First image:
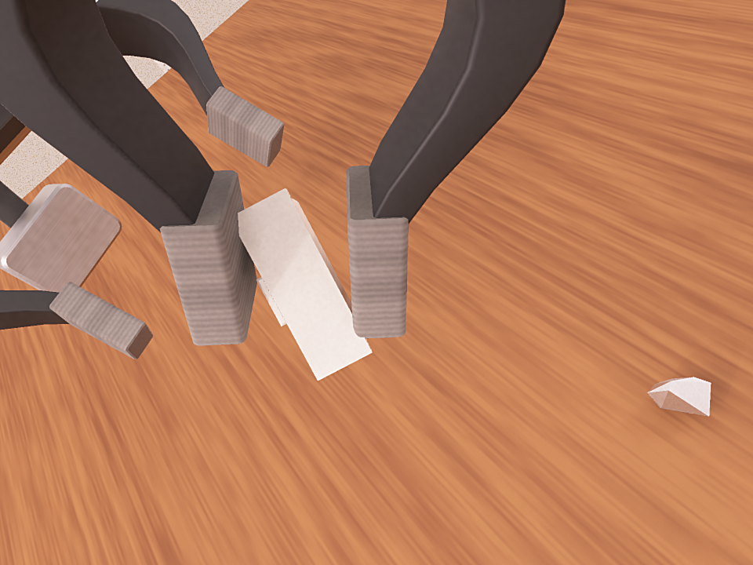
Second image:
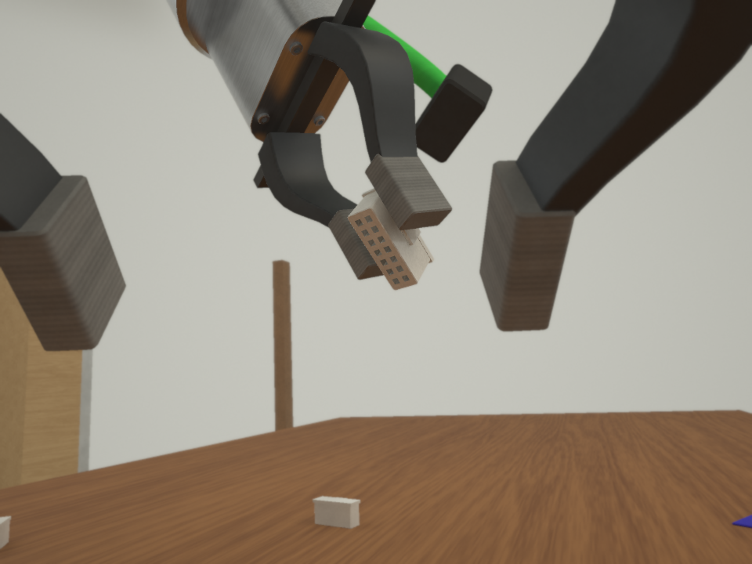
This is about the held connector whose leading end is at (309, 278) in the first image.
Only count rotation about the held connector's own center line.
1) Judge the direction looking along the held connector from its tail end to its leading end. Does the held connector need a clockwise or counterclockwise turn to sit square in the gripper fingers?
clockwise
